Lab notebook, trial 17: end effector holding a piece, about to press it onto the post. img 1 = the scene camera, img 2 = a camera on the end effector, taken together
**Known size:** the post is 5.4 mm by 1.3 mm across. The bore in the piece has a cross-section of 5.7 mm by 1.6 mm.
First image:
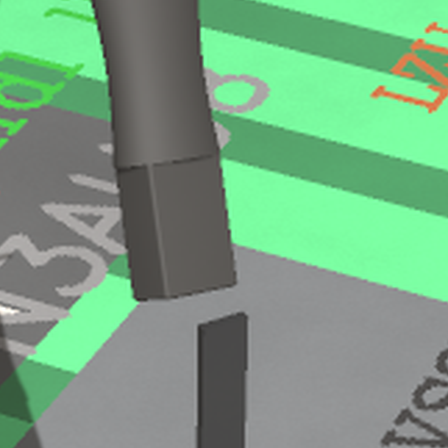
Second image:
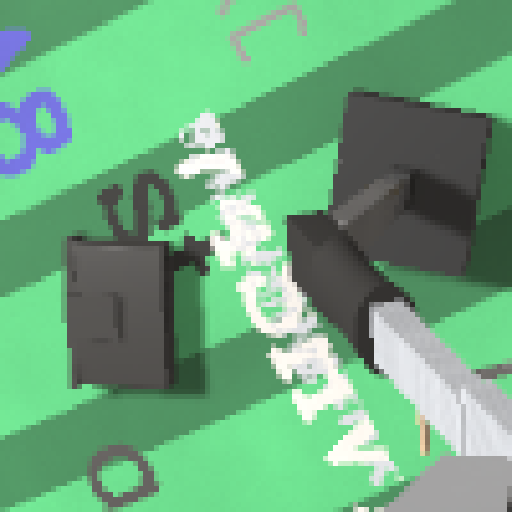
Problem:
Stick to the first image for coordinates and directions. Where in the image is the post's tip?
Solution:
x=223, y=320
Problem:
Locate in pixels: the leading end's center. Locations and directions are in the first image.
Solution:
x=185, y=293
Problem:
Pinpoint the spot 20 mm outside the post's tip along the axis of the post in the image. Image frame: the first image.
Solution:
x=226, y=163
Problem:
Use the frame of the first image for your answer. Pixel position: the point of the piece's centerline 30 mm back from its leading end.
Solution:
x=147, y=9
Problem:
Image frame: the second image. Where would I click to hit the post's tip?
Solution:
x=305, y=267
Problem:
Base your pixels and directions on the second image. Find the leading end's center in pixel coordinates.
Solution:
x=306, y=244
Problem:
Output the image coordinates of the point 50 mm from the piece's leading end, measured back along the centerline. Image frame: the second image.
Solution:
x=444, y=390
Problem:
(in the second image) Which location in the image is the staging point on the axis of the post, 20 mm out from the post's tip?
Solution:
x=275, y=292
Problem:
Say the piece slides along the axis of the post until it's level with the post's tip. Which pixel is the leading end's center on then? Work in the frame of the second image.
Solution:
x=313, y=240
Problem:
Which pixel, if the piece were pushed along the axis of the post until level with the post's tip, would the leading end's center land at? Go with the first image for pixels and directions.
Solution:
x=185, y=329
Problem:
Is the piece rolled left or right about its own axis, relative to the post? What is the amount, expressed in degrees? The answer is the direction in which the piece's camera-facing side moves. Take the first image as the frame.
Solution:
Right, 14 degrees
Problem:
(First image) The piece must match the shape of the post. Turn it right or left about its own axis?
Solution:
Left
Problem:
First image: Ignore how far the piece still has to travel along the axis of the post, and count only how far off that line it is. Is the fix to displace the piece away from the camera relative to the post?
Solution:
Yes
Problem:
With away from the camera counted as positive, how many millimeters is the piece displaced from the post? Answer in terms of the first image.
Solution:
-1.6 mm
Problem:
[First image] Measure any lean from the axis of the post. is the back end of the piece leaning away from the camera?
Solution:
yes
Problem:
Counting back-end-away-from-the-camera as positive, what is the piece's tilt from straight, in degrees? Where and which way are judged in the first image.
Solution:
30 degrees
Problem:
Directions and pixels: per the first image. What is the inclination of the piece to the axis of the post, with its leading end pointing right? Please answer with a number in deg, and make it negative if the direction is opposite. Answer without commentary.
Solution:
8
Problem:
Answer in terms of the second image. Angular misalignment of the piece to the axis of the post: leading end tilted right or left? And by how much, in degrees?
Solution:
Left, 29 degrees
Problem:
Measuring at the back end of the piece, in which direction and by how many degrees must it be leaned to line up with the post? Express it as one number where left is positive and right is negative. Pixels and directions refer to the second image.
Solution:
+29°
